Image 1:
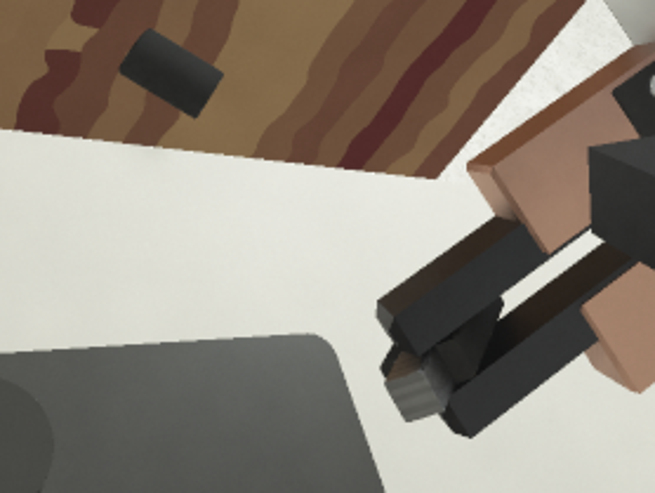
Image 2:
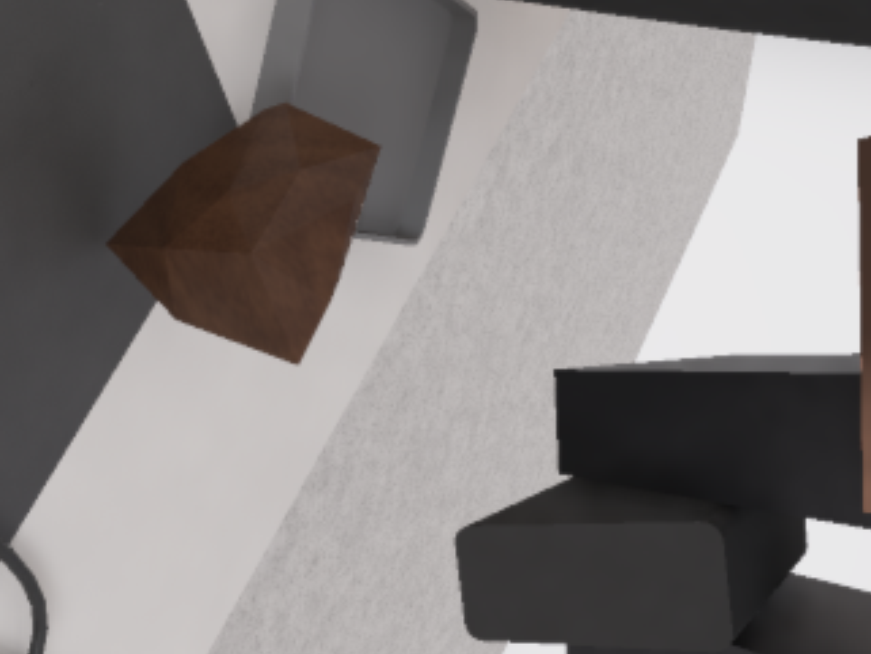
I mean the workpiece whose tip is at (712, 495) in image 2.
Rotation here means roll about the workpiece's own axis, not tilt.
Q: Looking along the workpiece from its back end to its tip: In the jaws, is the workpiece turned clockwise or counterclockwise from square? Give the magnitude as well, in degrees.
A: Counterclockwise, 4°

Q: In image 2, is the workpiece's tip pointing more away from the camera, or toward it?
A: Away

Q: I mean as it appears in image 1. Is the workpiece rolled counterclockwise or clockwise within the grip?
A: Clockwise

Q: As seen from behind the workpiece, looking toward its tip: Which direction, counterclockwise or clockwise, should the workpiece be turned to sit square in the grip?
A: Clockwise
